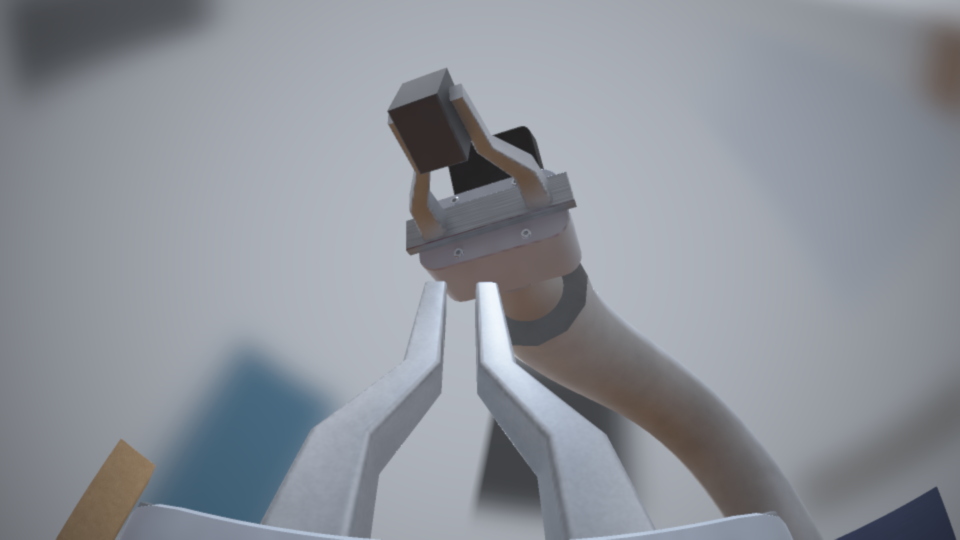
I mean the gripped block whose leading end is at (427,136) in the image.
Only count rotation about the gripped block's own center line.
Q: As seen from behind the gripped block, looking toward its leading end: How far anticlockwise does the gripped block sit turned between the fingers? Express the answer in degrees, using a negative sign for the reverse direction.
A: 0
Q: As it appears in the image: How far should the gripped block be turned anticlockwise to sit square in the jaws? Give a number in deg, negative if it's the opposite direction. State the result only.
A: 0
